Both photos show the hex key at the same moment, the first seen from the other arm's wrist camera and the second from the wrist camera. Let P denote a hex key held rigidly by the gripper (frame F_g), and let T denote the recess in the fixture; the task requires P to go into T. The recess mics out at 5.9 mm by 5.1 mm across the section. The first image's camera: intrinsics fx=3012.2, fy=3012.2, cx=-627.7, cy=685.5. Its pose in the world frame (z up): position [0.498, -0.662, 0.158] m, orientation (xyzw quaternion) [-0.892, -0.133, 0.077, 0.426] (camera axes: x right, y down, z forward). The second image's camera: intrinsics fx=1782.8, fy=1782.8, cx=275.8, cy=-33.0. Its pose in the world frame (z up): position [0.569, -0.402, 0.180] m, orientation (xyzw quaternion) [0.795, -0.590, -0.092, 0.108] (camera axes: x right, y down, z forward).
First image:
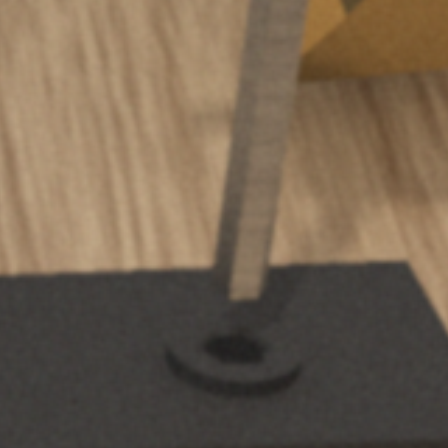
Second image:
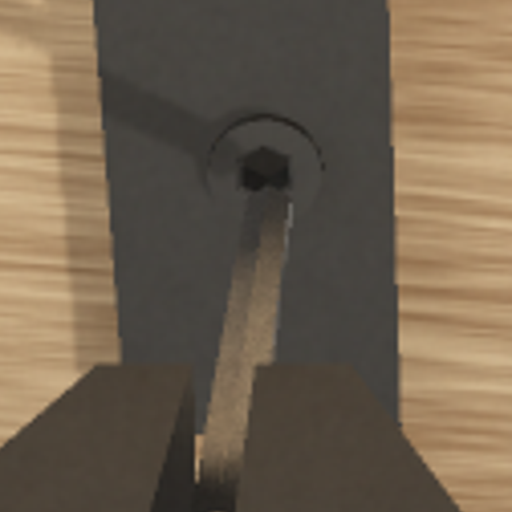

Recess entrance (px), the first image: (235, 345)
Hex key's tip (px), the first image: (237, 289)
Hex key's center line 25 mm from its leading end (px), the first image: (275, 27)
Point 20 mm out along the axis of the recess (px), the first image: (271, 148)
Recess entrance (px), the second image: (264, 173)
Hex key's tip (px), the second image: (269, 206)
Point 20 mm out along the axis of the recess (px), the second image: (259, 258)
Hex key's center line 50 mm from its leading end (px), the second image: (225, 498)
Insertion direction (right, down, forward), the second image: [0.02, -0.28, 0.96]
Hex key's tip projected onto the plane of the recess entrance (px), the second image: (270, 181)
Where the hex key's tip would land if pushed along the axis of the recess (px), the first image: (226, 349)
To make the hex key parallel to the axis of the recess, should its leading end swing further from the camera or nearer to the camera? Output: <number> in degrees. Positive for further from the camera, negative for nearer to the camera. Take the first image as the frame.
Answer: 2
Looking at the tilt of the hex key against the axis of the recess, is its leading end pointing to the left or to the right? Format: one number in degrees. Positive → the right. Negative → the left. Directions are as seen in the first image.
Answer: 2
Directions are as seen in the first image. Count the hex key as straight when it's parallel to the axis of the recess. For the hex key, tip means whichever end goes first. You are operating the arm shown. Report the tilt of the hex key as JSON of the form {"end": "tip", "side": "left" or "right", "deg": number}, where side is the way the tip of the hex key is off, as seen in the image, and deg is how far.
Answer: {"end": "tip", "side": "right", "deg": 2}
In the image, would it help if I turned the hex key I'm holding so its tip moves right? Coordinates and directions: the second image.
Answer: No
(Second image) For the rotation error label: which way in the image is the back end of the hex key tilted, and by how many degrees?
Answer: Left, 2°
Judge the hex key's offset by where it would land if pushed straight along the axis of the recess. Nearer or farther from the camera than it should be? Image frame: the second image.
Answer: farther
